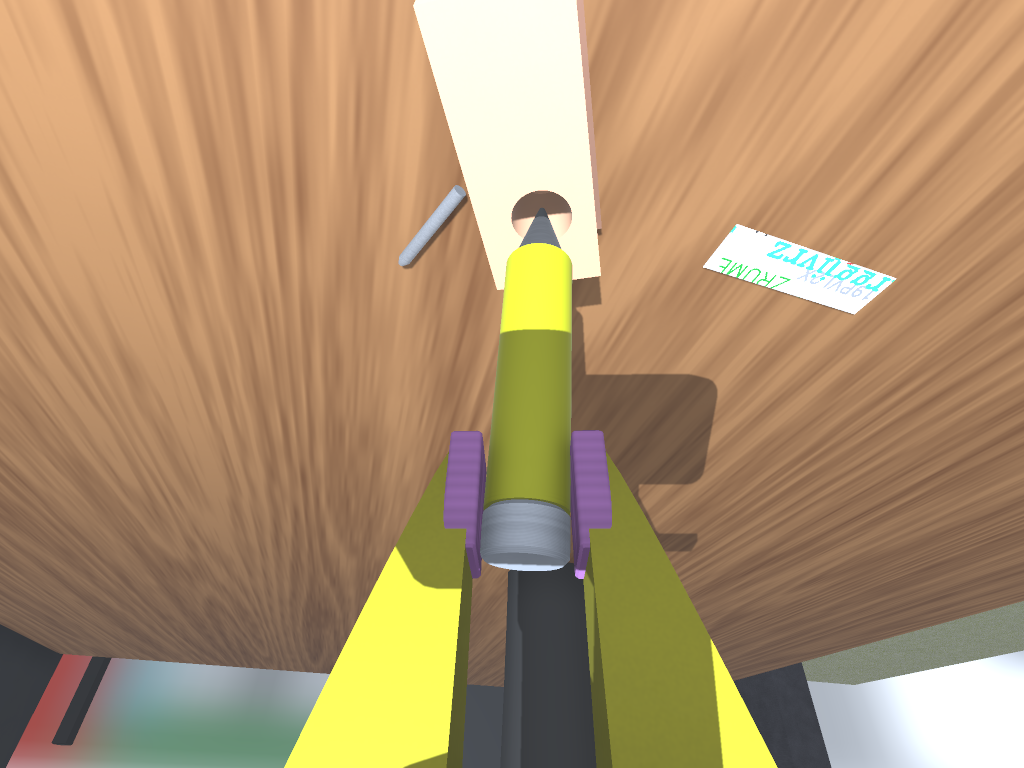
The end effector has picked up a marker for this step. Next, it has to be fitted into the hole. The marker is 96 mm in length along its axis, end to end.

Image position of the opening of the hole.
[541, 218]

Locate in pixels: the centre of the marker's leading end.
[542, 210]

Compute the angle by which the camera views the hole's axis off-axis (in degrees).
34.0

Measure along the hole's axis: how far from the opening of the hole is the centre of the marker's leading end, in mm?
2.1 mm

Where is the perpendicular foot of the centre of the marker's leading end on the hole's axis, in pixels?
[541, 222]

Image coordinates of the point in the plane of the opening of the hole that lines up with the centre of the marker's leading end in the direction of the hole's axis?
[542, 205]

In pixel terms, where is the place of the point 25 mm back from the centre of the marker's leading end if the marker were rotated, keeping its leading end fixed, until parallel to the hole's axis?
[543, 267]

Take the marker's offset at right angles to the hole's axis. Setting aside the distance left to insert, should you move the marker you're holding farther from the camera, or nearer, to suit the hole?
Farther

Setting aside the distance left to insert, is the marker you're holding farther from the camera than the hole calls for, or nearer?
Nearer

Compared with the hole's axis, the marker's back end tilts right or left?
Left

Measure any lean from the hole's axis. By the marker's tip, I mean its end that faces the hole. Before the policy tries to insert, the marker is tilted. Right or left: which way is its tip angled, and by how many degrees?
Right, 2.6 degrees

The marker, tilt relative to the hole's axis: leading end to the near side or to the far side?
Near side

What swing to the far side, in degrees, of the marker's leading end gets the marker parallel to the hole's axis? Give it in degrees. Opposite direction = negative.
7.3
